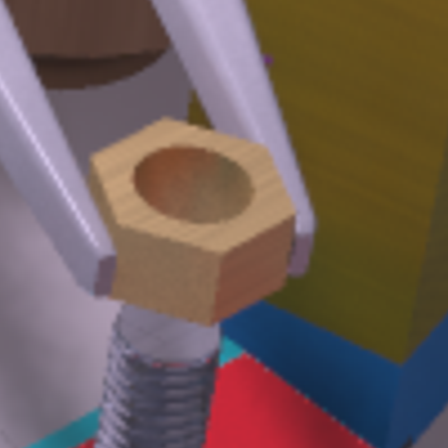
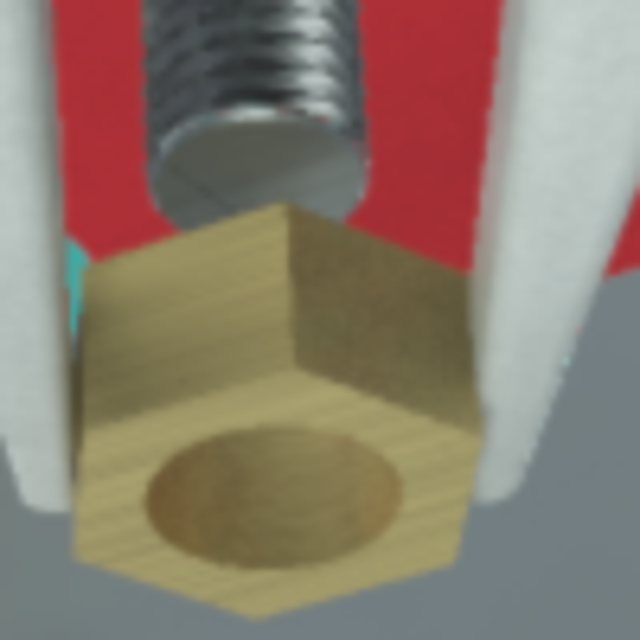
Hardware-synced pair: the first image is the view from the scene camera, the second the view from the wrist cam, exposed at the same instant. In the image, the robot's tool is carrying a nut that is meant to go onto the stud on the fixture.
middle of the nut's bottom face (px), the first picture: [181, 259]
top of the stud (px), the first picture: [169, 327]
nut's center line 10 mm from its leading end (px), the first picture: [193, 186]
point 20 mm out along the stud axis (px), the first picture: [193, 181]
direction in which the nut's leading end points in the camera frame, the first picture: [-0.06, 0.84, 0.54]
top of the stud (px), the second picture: [258, 185]
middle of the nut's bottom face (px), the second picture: [266, 332]
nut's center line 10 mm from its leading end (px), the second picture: [273, 496]
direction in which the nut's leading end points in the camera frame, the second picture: [-0.02, -0.83, 0.56]
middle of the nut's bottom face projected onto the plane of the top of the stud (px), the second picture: [259, 187]
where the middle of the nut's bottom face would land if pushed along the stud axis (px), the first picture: [169, 328]
